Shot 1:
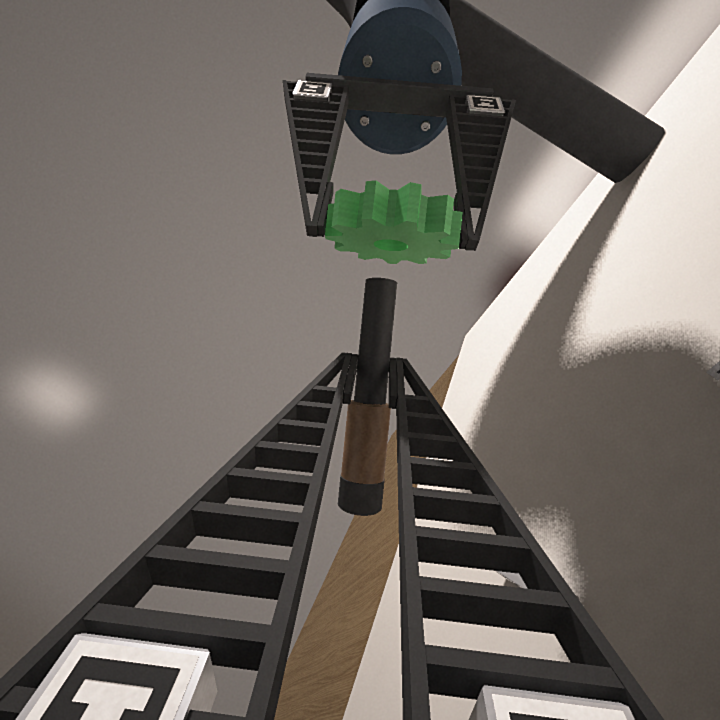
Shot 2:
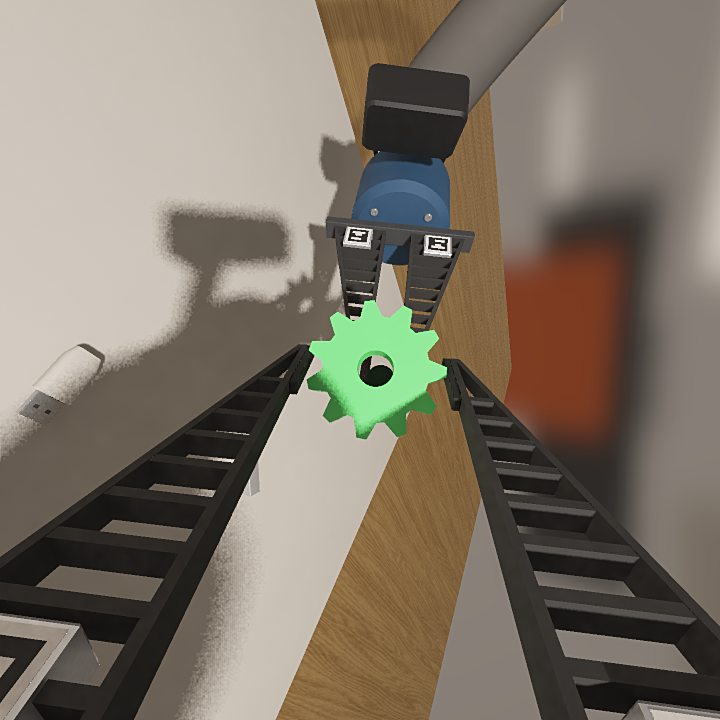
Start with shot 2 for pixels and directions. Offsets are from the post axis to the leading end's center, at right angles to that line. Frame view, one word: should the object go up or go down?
down
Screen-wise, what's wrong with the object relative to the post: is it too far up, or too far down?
It's too far up on the screen.
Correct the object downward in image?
Yes
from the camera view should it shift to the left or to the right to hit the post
to the right
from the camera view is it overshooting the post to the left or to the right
to the left
